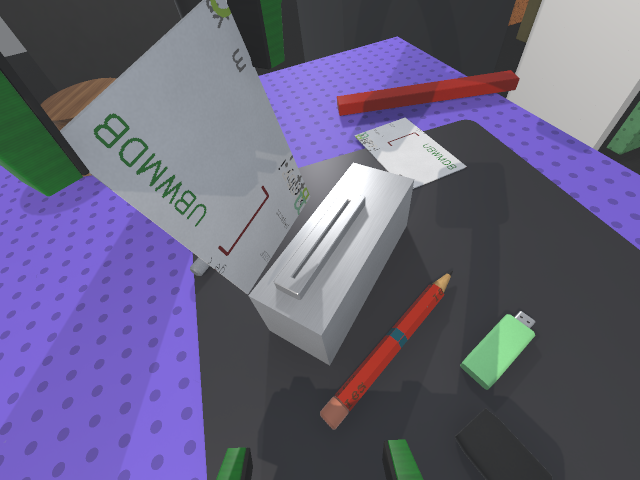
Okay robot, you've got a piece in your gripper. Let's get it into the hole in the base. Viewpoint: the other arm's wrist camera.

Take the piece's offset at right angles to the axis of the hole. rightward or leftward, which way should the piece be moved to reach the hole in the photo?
rightward
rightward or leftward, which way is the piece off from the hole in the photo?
leftward
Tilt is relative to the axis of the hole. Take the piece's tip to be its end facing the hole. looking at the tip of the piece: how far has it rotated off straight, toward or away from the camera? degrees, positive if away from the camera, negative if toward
+6.9°
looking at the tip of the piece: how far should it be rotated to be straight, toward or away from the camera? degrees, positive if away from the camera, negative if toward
-6.9°
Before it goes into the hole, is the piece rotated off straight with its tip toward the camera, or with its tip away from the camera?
It's rotated with its tip away from the camera.
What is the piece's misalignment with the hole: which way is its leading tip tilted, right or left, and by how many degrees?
Right, 8.9 degrees
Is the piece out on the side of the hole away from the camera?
No
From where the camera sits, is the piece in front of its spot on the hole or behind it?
in front
